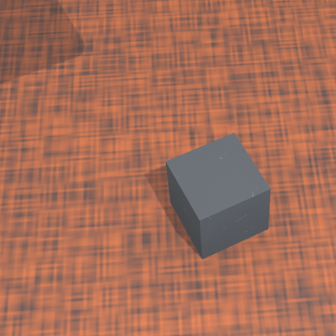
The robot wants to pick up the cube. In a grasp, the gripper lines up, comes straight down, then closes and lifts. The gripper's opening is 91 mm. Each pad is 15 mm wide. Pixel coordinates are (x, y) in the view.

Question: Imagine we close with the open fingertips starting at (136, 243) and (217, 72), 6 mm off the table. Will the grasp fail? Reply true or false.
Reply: true
